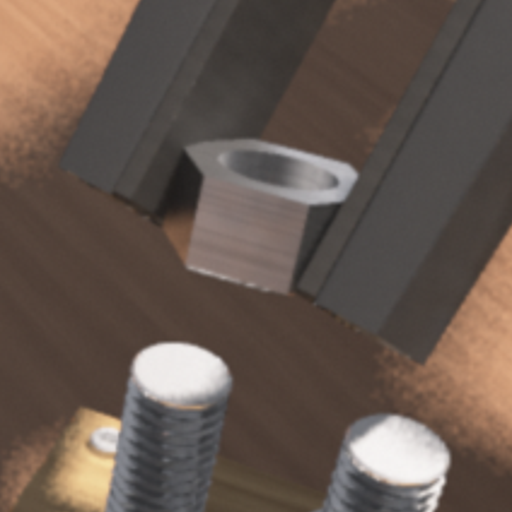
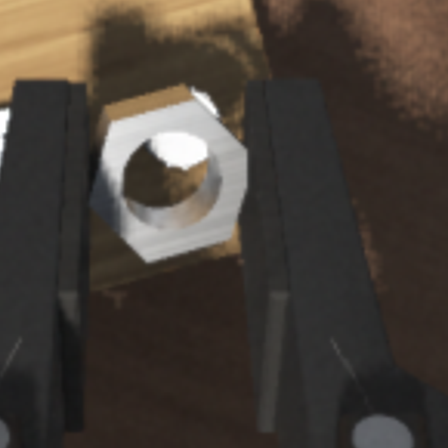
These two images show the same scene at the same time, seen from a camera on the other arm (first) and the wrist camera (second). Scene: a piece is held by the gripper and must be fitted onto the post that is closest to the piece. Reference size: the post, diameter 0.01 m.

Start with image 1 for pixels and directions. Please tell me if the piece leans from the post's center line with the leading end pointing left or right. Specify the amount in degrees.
Left, 1°

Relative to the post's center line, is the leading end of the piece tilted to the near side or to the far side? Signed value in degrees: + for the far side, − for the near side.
-14

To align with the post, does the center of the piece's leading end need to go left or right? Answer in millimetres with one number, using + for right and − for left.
-5

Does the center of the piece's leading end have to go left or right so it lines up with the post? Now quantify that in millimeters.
Left, 5 mm

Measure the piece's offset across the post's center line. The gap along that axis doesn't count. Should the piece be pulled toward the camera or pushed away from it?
pulled
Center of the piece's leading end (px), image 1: (258, 258)
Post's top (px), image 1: (182, 372)
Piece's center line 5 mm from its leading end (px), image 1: (270, 206)
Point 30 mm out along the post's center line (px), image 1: (240, 89)
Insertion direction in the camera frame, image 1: [-0.12, 0.80, 0.59]
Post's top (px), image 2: (182, 127)
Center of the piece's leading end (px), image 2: (160, 162)
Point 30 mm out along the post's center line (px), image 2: (201, 131)
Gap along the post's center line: 13 mm
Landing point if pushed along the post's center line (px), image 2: (155, 158)
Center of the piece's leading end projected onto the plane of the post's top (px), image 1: (232, 371)

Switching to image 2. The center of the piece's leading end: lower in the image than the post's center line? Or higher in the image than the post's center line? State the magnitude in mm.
Lower, 4 mm

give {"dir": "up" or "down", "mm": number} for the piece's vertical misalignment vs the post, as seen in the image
{"dir": "down", "mm": 4}

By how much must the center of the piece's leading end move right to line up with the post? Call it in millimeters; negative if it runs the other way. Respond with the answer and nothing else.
3

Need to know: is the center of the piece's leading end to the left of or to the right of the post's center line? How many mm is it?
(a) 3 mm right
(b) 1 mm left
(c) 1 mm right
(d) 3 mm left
d
